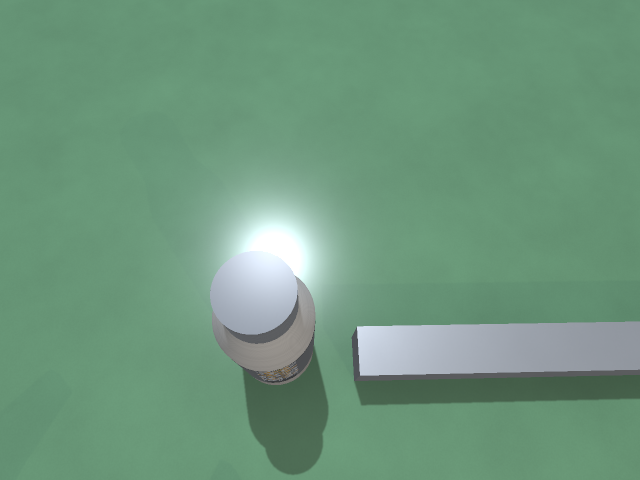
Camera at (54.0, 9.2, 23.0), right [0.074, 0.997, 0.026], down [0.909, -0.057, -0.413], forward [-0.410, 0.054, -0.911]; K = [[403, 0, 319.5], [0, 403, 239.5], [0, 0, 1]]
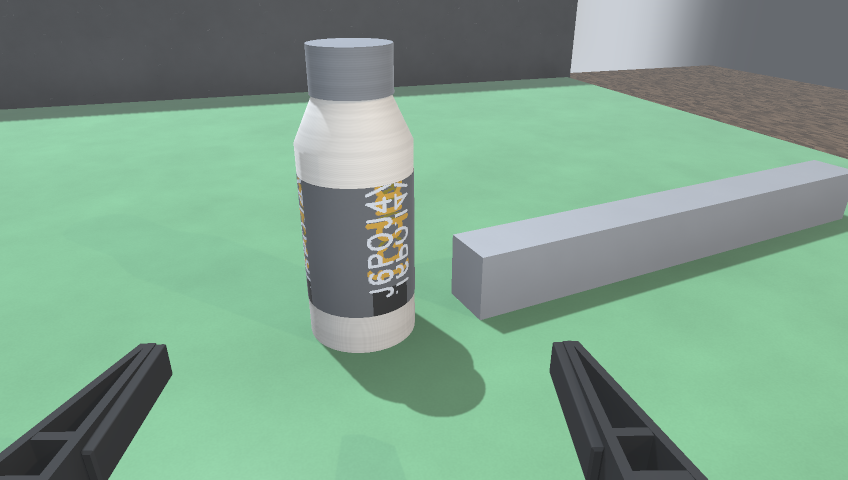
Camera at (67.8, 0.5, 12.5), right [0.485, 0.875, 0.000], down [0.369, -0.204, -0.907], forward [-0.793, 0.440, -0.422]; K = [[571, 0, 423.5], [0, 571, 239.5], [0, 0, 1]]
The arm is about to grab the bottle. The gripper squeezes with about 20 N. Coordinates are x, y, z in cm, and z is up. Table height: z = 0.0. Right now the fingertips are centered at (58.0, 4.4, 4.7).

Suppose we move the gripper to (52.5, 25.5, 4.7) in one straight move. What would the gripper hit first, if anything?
Nothing

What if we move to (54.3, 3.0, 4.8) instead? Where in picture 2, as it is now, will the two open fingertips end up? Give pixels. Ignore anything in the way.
(95, 295) and (418, 294)

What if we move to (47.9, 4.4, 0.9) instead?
(154, 301) and (372, 299)

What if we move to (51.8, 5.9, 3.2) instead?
(203, 283) and (459, 282)

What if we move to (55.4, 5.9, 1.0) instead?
(235, 399) and (520, 397)

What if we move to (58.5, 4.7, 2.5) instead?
(203, 441) and (566, 439)

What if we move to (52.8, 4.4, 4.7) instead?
(146, 264) and (434, 263)
